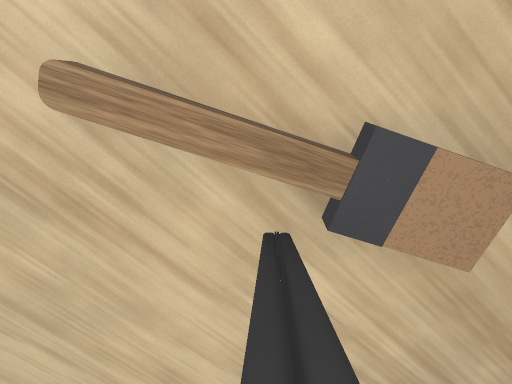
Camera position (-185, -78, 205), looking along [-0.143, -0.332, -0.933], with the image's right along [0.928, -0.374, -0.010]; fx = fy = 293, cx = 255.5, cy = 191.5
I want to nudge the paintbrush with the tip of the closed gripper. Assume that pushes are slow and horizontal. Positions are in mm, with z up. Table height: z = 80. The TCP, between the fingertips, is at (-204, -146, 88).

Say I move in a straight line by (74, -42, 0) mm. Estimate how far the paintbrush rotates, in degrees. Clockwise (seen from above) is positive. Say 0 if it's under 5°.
0

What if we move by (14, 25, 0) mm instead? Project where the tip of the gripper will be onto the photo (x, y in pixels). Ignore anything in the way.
(287, 183)

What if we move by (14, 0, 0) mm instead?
(306, 231)

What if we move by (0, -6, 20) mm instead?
(284, 279)
